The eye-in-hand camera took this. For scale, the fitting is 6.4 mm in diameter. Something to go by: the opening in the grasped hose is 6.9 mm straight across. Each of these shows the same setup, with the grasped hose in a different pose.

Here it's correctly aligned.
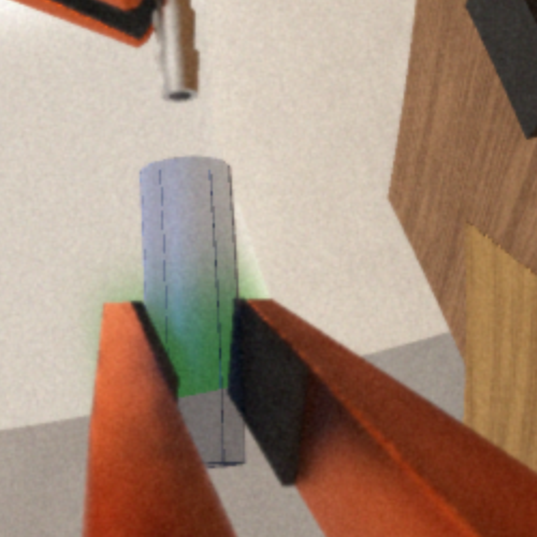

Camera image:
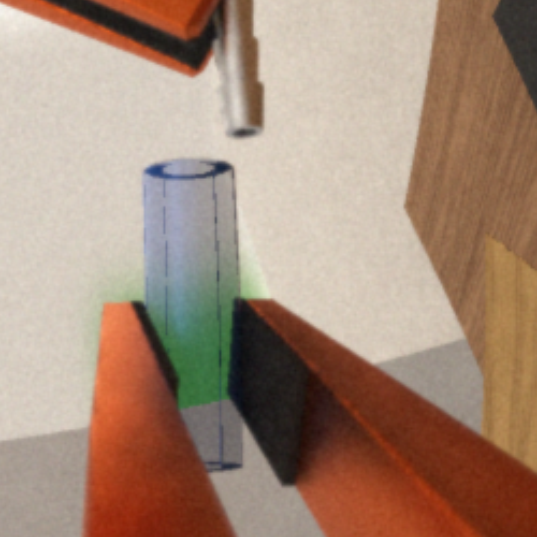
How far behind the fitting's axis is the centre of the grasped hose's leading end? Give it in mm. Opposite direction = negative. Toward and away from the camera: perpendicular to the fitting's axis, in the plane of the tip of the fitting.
3.9
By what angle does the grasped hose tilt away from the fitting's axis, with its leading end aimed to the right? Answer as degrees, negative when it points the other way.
1
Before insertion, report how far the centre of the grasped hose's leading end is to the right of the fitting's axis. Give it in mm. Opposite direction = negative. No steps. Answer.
-7.7

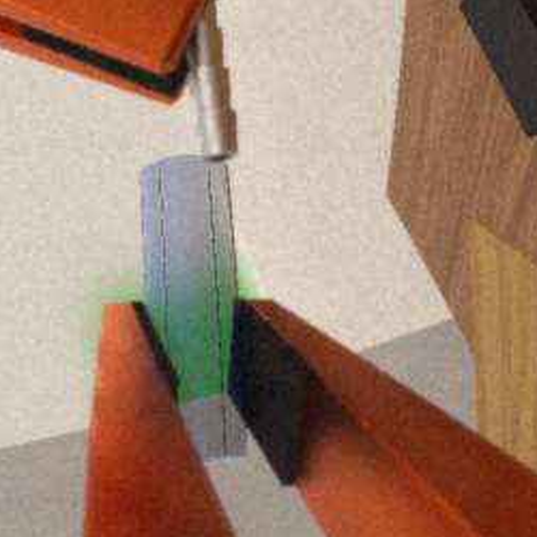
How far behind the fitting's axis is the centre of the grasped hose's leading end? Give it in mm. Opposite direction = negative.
-1.4
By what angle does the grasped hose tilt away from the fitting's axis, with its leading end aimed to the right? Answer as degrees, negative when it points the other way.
3
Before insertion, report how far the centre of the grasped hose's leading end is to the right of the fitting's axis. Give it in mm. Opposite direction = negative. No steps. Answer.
-5.3

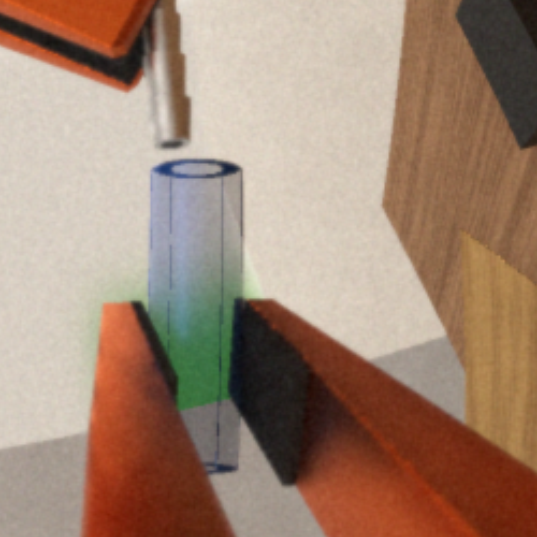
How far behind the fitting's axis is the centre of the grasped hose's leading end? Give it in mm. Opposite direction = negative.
-1.2
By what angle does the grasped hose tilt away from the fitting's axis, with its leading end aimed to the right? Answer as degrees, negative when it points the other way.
6
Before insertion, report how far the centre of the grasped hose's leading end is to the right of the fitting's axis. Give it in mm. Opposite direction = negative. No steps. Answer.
2.9

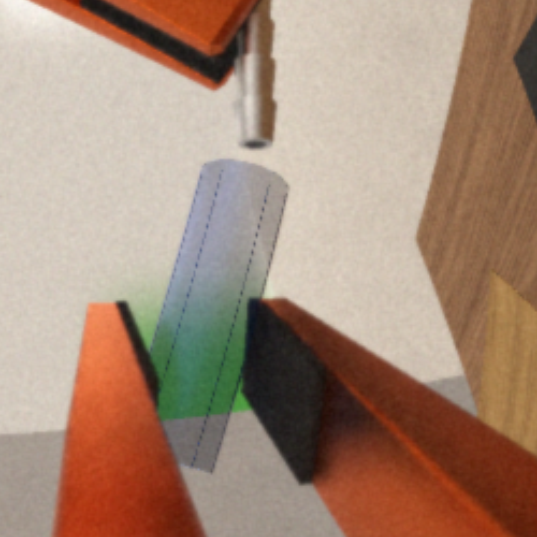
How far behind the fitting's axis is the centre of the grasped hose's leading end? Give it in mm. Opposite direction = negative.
-3.4
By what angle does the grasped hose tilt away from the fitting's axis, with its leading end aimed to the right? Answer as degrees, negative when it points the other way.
13
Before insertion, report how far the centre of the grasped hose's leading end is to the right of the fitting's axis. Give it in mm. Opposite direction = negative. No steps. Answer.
-1.4

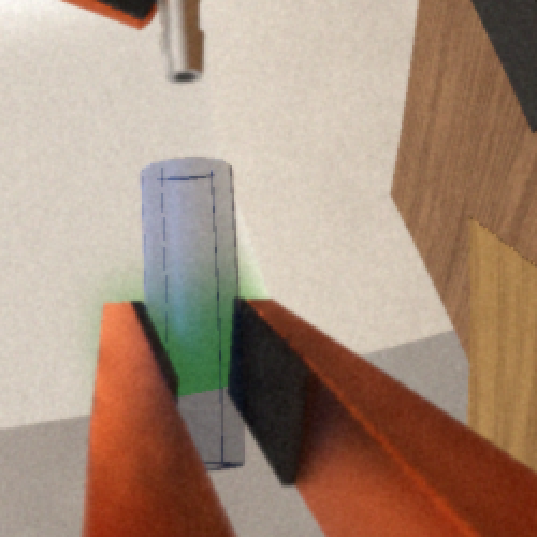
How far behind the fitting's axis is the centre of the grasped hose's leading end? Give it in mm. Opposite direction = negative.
3.7
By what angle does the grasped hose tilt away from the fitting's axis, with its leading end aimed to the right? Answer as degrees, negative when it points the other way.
0
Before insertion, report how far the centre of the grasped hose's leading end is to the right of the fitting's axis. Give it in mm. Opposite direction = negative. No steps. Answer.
-0.6

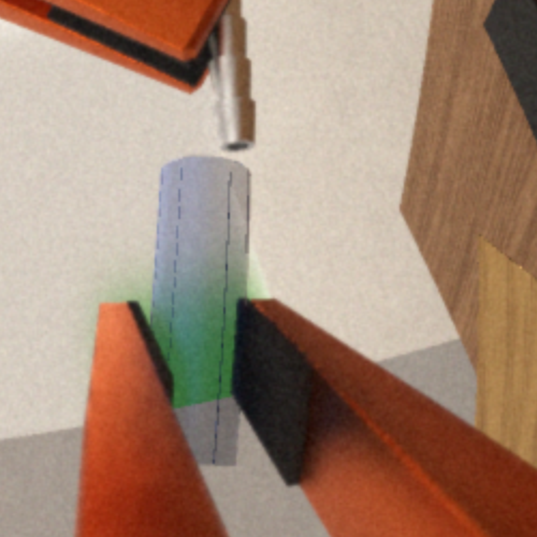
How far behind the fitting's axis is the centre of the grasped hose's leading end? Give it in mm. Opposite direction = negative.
-3.0
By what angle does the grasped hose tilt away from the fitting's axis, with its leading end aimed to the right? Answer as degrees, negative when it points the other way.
6
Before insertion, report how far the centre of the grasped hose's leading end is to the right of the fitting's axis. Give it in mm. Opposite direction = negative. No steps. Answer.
-4.7
